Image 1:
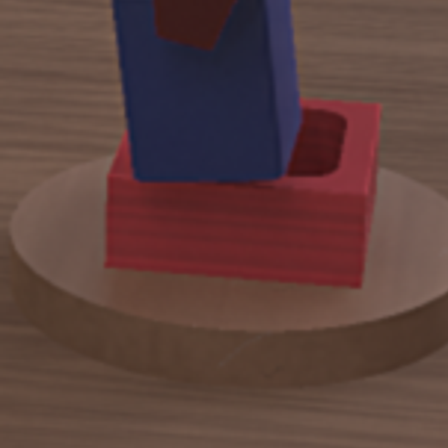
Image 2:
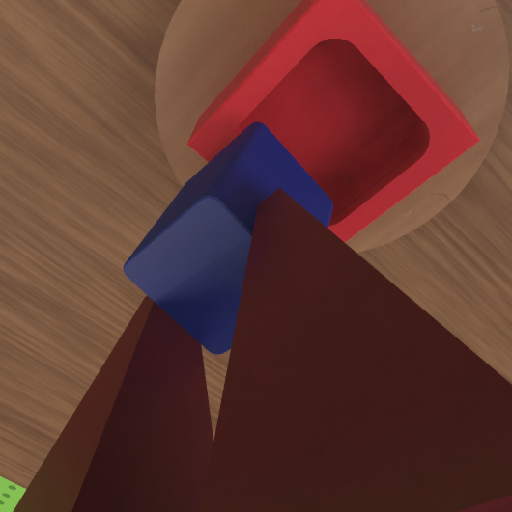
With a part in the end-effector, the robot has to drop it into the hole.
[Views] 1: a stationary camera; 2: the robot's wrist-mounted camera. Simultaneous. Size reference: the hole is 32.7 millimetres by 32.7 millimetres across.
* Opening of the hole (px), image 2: (328, 143)
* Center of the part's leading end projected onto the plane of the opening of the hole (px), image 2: (258, 187)
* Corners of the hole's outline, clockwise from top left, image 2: (334, 23), (442, 141), (323, 235), (220, 144)

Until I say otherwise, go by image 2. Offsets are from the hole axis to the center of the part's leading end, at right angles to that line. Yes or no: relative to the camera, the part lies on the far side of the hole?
Yes
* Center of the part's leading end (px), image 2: (256, 196)

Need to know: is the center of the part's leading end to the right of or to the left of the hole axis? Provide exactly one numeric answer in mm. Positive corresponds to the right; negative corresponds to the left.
-14.7

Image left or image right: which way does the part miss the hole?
Image left

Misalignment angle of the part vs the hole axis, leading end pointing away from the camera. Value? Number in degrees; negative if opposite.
1

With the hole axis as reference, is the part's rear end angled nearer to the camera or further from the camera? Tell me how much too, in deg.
Nearer, 1 deg
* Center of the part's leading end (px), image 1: (218, 148)
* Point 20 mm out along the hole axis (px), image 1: (253, 28)
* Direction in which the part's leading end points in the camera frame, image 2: [0.27, -0.59, 0.77]
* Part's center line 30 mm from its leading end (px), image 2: (218, 273)
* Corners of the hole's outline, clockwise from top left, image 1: (167, 97), (349, 111), (336, 179), (142, 164)
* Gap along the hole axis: 4.7 mm
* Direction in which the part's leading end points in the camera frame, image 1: [0.11, 0.93, 0.35]

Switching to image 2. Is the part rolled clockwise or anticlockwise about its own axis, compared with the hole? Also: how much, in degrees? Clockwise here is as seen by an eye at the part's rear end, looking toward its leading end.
Clockwise, 3 deg

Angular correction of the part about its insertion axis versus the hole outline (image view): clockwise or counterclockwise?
counterclockwise
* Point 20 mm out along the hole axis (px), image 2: (331, 187)
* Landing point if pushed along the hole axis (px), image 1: (217, 174)
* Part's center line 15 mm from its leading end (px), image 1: (209, 66)

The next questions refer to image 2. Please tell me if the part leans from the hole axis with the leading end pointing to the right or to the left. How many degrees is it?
Right, 8 deg

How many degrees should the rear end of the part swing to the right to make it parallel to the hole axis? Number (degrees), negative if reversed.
8
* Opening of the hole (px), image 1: (249, 137)
